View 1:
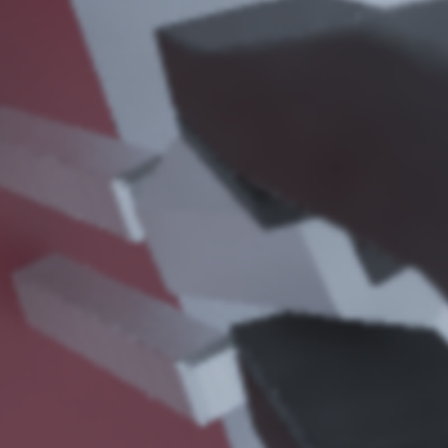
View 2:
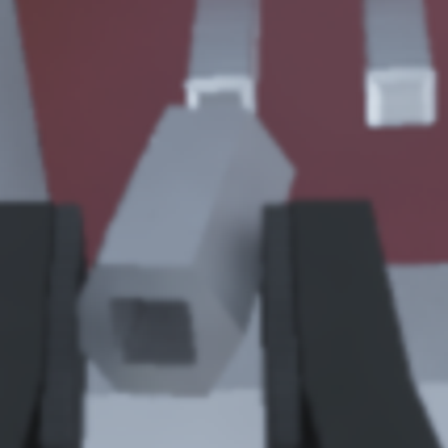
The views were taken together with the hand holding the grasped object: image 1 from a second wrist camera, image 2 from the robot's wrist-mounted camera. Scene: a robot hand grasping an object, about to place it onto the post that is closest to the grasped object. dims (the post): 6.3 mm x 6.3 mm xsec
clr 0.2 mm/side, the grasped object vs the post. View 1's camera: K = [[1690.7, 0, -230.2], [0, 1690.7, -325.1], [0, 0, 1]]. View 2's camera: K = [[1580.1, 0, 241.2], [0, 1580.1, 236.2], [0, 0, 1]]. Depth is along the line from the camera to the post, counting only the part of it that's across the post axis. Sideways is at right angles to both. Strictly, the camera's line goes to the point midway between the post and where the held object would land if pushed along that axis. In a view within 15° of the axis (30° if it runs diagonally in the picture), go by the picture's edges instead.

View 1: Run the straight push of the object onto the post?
Not yet. Swing the object's tail end 8.1° down in the image and 3.3° farther from the camera, pivoting on its leading end. Then slide it straight on.
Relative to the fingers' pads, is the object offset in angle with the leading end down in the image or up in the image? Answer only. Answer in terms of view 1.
Down
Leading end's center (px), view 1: (210, 218)
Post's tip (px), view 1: (155, 199)
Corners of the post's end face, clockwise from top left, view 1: (122, 183), (169, 161), (188, 214), (141, 237)
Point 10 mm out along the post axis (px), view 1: (210, 218)
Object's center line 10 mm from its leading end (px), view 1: (270, 221)
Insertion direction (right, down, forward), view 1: [-0.27, 0.13, 0.96]
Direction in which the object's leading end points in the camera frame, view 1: [-0.26, 0.28, 0.93]
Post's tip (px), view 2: (220, 110)
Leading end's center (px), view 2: (215, 167)
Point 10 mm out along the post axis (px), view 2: (215, 165)
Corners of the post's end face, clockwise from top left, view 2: (191, 89), (244, 86), (248, 131), (196, 133)
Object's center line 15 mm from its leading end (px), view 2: (182, 255)
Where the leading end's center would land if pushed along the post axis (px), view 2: (220, 111)
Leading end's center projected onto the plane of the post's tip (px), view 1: (154, 199)
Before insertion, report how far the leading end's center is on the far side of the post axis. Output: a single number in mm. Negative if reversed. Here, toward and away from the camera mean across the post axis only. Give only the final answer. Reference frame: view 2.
0
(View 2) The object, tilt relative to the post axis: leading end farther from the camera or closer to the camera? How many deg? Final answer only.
1.4° farther
